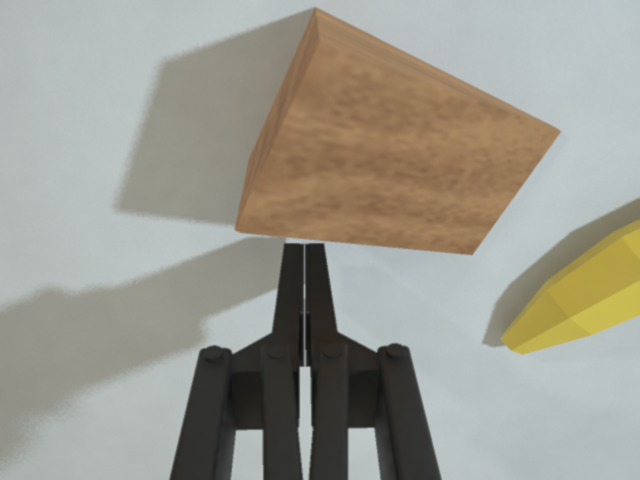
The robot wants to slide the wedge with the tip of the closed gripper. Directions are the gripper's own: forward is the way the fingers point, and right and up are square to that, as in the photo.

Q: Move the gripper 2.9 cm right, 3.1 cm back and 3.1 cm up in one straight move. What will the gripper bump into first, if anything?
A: The wedge
